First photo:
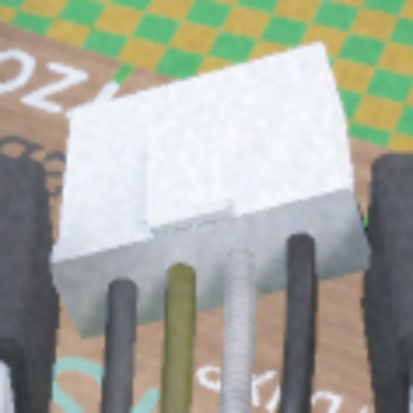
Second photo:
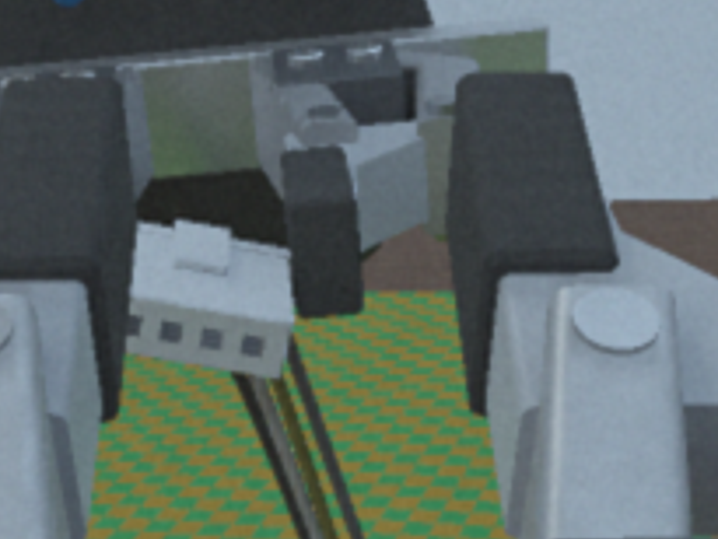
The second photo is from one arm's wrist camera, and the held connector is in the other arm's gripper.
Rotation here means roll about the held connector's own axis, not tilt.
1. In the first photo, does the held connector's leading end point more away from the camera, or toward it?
Away
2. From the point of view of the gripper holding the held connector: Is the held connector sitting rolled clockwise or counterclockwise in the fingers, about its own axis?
Counterclockwise
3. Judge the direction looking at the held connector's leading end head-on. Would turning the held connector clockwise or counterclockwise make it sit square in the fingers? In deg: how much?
17 deg counterclockwise
